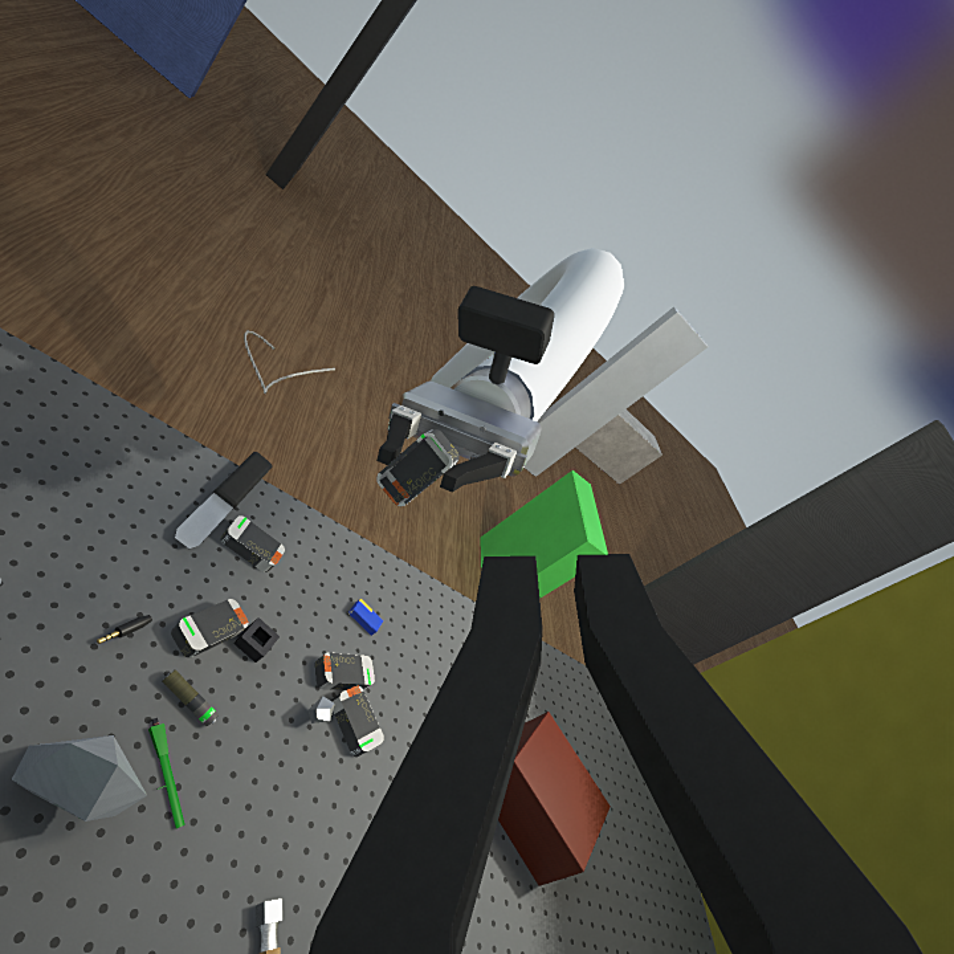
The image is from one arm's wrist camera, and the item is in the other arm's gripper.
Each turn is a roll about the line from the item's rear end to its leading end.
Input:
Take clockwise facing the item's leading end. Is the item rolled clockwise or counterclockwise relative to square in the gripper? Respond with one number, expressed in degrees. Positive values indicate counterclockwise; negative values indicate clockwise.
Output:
-30.3
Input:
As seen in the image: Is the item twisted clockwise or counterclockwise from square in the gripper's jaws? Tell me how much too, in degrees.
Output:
30.3° clockwise
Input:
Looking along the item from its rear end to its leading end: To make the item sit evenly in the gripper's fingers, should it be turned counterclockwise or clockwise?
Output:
Clockwise
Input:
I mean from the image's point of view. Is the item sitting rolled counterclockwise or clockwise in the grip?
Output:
Clockwise
